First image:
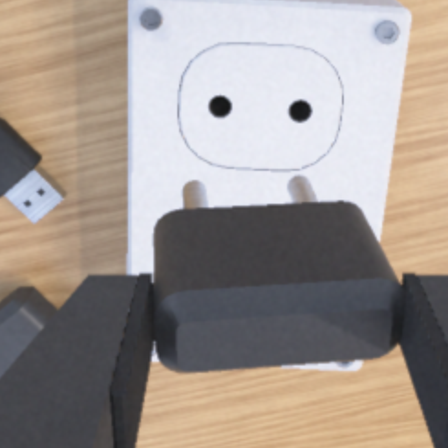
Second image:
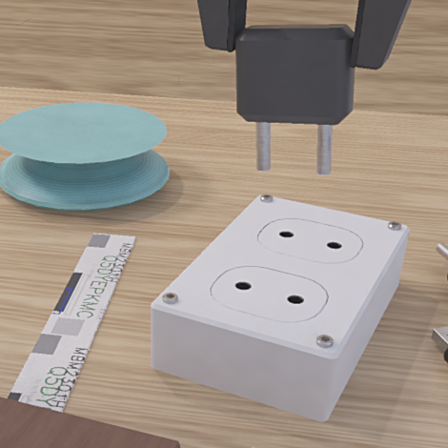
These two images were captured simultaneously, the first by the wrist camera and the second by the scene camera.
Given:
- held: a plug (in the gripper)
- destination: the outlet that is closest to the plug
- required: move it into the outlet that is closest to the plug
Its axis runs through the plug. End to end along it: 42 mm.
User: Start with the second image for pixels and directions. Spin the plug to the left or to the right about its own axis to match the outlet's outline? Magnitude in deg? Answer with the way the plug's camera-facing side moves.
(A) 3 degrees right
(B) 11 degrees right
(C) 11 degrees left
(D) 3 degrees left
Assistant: D
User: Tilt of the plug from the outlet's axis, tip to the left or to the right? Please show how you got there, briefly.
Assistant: Tip at (293, 172)
30 mm back along its center line: (294, 70)
If it were straight, that would be at (303, 73)
The difference has a component of 9.2 px to the left
At about 3.51 px/mm, that's 9.2 / 3.51 = 2.6 mm
Its rear end leans asin(2.6 / 30) = 5° that way, so its tip points to the right
=> Right
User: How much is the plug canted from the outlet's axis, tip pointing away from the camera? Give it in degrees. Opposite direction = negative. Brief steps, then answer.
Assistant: If it were straight, the plug would be seen about 67° from end-on
It's seen about 74° from end-on
Its rear end leans 74 - 67 = 7° further from the camera, so its tip points nearer to the camera
=> -7
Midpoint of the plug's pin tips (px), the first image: (246, 186)
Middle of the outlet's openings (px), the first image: (260, 109)
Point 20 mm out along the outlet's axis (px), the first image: (262, 137)
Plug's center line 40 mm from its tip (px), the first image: (283, 331)
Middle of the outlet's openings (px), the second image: (269, 292)
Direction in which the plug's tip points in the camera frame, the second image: [0.06, 0.88, 0.47]
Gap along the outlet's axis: 43.9 mm
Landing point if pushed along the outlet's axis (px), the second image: (280, 293)
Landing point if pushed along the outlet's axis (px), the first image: (244, 112)
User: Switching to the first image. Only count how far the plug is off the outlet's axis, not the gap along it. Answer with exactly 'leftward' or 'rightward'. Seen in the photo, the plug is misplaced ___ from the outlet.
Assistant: leftward
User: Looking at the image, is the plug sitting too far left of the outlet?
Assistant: Yes
